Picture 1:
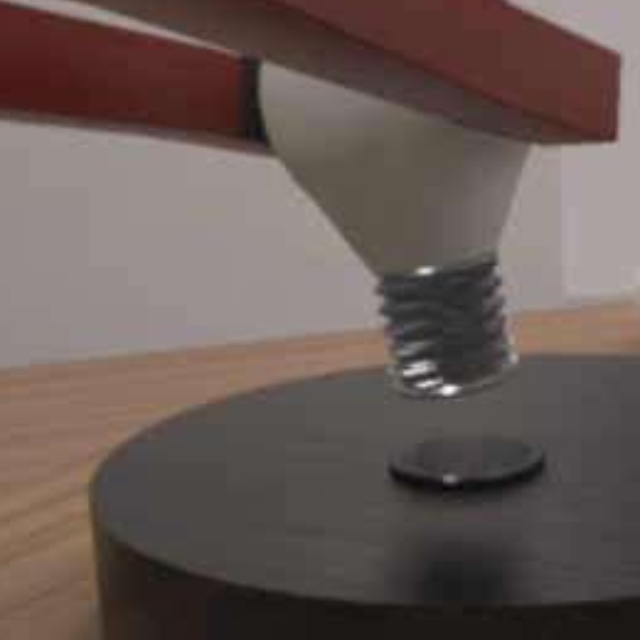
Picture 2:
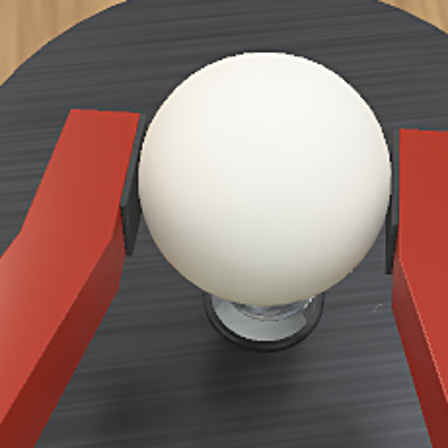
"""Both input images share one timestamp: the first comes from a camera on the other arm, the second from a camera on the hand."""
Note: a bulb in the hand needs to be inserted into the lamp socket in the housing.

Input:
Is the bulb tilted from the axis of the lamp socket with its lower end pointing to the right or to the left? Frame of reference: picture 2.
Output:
right
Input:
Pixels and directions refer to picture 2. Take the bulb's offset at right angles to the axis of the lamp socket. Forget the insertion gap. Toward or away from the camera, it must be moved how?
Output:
Away from the camera
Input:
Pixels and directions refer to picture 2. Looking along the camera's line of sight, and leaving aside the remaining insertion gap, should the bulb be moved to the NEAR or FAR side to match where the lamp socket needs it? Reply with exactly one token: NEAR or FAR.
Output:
FAR
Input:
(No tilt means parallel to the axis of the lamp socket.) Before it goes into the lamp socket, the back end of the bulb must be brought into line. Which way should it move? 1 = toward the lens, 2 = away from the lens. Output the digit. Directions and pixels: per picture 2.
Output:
2
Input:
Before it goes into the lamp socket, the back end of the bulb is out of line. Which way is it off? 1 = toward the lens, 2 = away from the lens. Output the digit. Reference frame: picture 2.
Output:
1
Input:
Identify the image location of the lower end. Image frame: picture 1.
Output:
[456, 379]
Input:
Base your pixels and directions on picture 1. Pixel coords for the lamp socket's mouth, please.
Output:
[467, 453]
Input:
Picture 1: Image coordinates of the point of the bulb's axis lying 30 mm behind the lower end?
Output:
[414, 154]
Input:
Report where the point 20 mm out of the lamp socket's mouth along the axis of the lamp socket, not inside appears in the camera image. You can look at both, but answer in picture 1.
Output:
[462, 308]
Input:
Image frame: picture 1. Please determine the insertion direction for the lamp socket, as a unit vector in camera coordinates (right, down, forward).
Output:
[0.01, 0.98, 0.21]
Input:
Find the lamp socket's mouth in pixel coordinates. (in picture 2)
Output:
[264, 292]
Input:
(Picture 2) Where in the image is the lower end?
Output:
[269, 274]
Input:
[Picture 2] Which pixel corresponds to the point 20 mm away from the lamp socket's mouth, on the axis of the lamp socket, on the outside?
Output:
[271, 235]
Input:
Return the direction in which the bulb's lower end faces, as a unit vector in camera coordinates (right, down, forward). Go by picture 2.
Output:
[0.05, 0.41, 0.91]
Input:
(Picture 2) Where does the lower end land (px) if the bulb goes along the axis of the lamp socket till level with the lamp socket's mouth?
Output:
[265, 303]
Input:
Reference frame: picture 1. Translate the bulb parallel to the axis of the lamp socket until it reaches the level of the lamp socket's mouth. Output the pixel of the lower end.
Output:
[459, 458]
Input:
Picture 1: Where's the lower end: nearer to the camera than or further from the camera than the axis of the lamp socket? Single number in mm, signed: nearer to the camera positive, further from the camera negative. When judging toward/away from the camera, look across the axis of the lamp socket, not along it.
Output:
1.9
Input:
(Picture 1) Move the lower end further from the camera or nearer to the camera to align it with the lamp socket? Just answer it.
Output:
further
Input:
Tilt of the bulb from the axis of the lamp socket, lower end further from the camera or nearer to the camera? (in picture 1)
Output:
further
